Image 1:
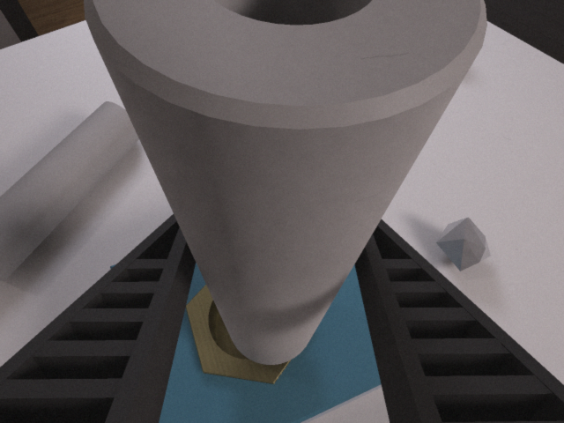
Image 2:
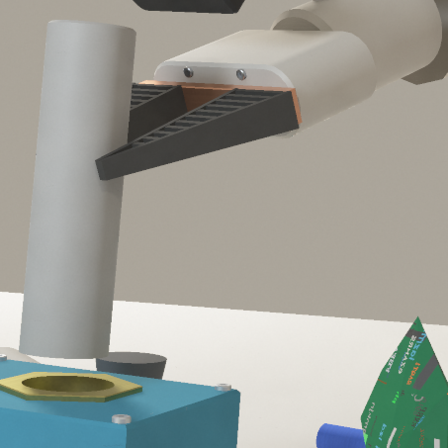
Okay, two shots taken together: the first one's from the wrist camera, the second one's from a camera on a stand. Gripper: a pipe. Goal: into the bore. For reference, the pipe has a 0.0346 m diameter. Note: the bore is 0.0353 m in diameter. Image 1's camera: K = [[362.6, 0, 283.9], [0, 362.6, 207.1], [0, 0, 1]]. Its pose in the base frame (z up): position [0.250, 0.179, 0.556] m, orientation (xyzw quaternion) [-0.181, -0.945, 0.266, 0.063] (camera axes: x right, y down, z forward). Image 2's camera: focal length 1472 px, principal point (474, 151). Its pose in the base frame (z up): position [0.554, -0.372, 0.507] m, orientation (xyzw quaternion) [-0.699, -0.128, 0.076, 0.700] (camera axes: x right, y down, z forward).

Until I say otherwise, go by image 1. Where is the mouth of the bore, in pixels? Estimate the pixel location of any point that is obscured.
(249, 315)

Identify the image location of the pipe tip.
(271, 318)

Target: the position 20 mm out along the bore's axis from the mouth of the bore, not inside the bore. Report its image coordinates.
(246, 301)

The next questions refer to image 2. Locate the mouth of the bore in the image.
(68, 383)

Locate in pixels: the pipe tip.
(63, 353)

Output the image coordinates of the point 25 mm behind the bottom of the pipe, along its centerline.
(69, 290)

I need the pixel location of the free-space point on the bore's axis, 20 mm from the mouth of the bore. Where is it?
(71, 332)

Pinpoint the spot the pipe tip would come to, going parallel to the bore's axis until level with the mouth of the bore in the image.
(62, 378)

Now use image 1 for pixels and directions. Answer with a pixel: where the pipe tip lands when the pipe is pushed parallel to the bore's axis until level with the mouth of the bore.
(271, 324)

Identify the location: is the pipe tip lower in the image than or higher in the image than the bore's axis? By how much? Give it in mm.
3.8 mm lower

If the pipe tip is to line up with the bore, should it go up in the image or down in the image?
Up

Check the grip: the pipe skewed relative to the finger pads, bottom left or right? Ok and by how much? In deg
1 degree left

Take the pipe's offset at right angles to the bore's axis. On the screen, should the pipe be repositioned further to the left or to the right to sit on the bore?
It should be repositioned further to the left.

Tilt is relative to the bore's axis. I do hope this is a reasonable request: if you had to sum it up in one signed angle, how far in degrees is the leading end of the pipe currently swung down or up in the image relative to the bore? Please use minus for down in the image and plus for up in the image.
+2°

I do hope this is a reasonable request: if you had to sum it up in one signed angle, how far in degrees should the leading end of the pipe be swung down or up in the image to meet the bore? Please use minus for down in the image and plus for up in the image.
-2°

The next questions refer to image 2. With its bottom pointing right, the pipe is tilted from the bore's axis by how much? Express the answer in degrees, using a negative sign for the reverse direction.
-1

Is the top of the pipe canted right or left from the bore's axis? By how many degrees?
1 degree right
